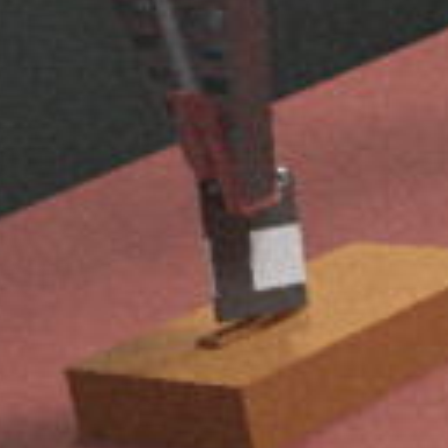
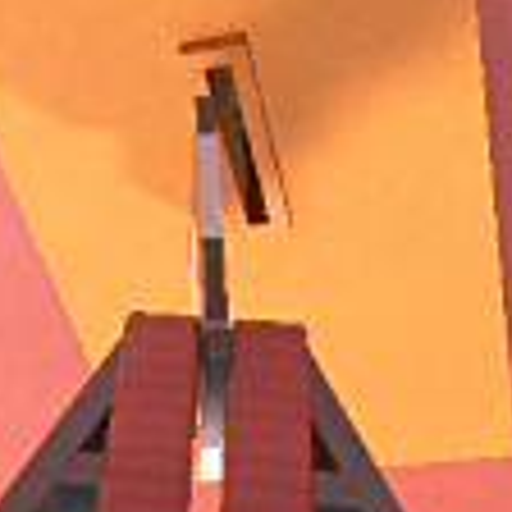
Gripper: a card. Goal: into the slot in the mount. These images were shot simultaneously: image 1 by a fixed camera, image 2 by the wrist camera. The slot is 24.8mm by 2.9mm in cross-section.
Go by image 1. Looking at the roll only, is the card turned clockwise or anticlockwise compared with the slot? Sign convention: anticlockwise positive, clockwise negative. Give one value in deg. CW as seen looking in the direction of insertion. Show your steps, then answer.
Across its leading end, its midline runs from [218, 323] to [306, 305]
Matched to the slot, that would run from [226, 323] to [298, 305]
So it's rolled about 14° clockwise
=> -14

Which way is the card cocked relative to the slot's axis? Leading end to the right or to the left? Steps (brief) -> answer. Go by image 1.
Leading end at [263, 314]
20 mm back along its center line: [251, 227]
If it were straight, that would be at [245, 229]
The difference has a component of 6.1 px to the right
At about 4.41 px/mm, that's 6.1 / 4.41 = 1.4 mm
Its back end leans asin(1.4 / 20) = 4° that way, so its leading end points to the left
=> left

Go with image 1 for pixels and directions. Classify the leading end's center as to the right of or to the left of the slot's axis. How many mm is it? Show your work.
Leading end at [263, 314], slot at [249, 320]
Gap along the axis ≈ 1.6 mm
Pushed straight in, it lands at [264, 320]
Its miss has a component of 14.3 px to the right
Scale that way ≈ 4.33 px/mm
Offset = 14.3 / 4.33 = 3.3 mm
=> 3.3 mm right

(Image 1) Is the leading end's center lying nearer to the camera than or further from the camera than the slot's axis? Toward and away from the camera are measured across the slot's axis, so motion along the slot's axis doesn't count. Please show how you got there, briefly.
Image 1: leading end at [263, 314], slot at [249, 320]
Image 2: leading end at [200, 167], slot at [238, 150]
Let g be the gap along the axis, d the offset away from image 1's camera, and s the offset to the right in image 1
s ≈ 3.3 mm
In image 1 it looks 0.8 mm out along the axis: 0.97 g + 0.26 d = 0.8
In image 2 it looks -4.3 mm across the axis (right is positive): 0.84 d - 0.54 s = -4.3
Solving: g = 1.6 mm, d = -3.0 mm
=> nearer

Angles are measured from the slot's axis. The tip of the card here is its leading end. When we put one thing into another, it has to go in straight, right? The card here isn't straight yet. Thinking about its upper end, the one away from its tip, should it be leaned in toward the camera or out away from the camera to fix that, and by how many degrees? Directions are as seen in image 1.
In toward the camera, 7 degrees.

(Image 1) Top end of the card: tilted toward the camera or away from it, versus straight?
Away
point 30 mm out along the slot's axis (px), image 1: [223, 193]
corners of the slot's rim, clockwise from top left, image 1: [208, 336], [280, 303], [289, 304], [217, 337]
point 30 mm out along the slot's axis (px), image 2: [239, 361]
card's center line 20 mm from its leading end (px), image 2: [208, 315]
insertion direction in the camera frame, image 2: [0.07, -0.66, 0.75]
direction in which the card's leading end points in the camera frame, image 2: [0.01, -0.74, 0.67]
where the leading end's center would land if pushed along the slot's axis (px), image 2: [201, 158]
